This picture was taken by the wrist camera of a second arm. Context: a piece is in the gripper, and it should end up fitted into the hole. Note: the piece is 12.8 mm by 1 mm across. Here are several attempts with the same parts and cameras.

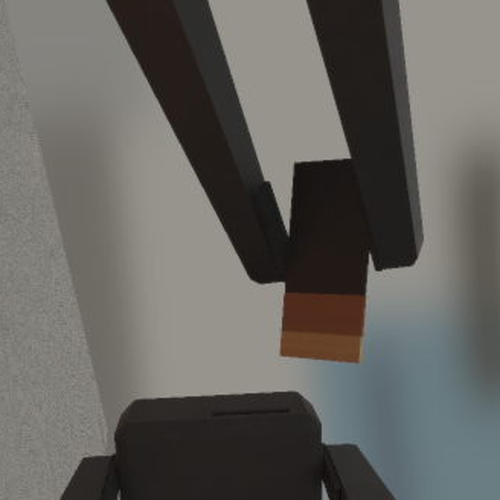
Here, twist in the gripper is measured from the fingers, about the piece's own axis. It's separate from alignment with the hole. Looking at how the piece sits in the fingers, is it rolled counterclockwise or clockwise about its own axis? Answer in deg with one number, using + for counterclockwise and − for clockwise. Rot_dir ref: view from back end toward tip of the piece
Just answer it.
+1

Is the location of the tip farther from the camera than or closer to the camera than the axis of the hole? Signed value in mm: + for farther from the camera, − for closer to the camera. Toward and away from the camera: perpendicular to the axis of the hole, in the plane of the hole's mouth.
-9

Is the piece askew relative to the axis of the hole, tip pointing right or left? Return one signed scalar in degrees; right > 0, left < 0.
-6

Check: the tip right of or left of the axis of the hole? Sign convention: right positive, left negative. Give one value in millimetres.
+11

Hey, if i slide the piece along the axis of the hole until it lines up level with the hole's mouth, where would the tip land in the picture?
(320, 430)

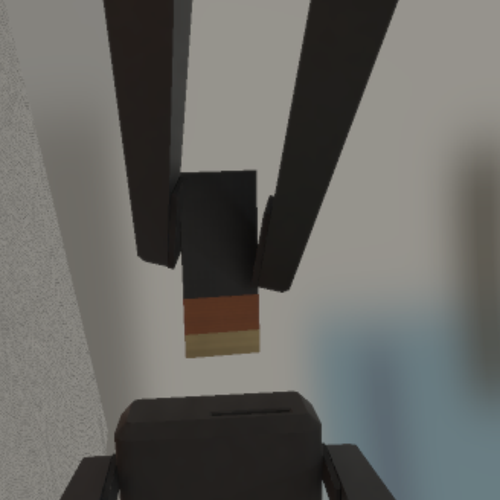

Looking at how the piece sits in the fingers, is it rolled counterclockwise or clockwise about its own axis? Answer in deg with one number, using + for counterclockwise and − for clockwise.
+21

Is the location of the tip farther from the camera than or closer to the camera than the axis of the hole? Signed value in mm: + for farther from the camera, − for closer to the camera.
0

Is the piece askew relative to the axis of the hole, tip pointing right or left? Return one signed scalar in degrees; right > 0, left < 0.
-1

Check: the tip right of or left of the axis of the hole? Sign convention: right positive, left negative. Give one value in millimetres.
-4

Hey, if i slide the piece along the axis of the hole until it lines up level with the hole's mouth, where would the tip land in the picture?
(225, 412)
